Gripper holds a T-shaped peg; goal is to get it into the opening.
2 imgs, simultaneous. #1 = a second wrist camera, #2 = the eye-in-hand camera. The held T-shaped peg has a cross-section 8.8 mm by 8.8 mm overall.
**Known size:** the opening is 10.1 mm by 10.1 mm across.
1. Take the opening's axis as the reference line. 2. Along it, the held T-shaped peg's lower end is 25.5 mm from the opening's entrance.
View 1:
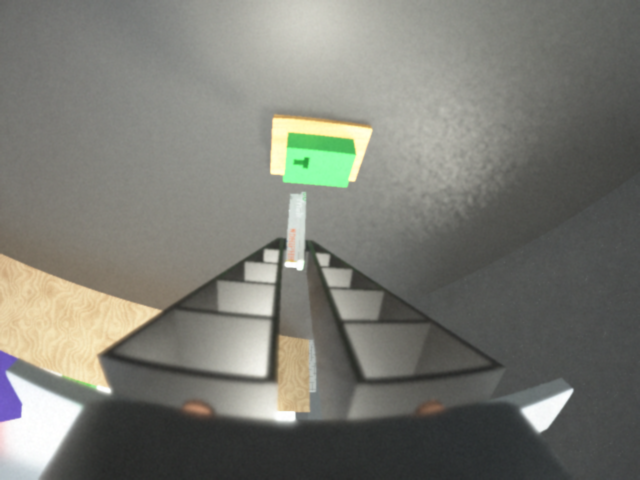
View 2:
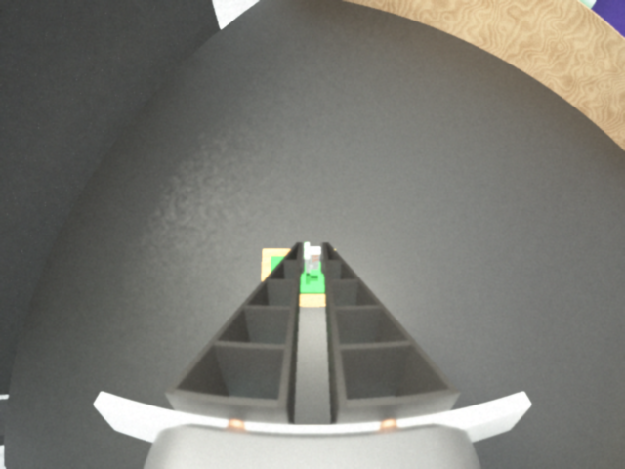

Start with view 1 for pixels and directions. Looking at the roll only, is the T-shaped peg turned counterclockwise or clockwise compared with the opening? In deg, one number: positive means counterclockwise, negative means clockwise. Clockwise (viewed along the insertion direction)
0
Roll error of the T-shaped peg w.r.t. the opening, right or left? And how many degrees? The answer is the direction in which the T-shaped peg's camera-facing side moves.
0 degrees
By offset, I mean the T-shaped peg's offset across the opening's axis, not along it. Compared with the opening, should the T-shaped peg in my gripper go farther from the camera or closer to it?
It should go closer to the camera.
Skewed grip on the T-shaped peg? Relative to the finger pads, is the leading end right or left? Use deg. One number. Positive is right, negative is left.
0
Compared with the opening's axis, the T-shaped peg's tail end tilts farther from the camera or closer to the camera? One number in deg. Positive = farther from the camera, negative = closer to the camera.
0
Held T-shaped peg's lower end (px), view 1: (297, 196)
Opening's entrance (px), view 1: (301, 162)
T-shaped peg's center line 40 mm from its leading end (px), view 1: (294, 254)
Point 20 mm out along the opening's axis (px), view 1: (300, 184)
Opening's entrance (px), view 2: (311, 278)
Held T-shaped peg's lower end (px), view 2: (312, 267)
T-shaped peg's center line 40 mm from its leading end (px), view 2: (312, 253)
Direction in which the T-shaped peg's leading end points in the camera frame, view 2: [0.00, 0.31, 0.95]
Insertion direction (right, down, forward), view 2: [0.02, 0.31, 0.95]
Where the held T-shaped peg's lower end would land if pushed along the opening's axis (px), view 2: (313, 273)
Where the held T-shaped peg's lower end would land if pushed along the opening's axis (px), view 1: (299, 166)
